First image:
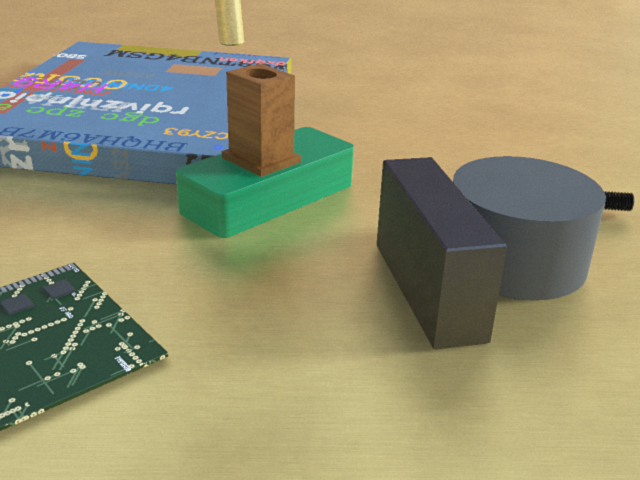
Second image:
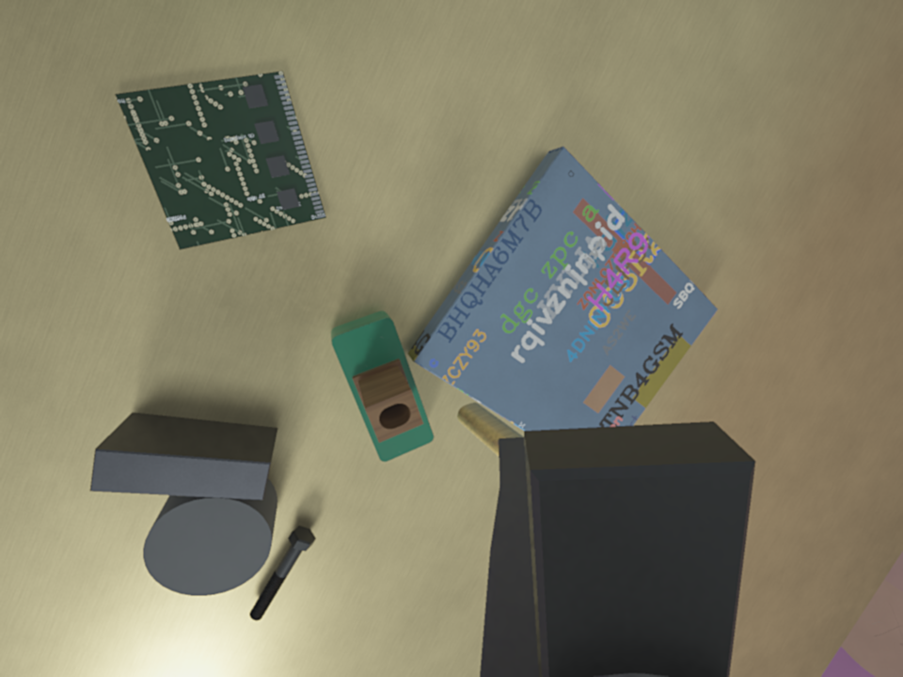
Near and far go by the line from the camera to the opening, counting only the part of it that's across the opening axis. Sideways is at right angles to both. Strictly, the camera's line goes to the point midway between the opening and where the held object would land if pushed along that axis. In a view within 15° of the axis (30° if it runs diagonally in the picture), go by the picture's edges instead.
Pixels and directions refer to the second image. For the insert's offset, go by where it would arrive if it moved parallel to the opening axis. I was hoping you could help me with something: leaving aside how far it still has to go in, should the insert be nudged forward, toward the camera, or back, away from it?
forward
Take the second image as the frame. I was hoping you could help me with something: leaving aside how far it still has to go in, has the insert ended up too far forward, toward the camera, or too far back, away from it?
back
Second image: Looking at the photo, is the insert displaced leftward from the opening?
No
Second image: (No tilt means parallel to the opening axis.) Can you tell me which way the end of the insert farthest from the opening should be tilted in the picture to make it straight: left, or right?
Left
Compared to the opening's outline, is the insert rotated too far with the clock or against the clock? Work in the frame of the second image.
with
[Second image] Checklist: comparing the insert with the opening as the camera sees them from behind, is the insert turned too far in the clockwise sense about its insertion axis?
Yes
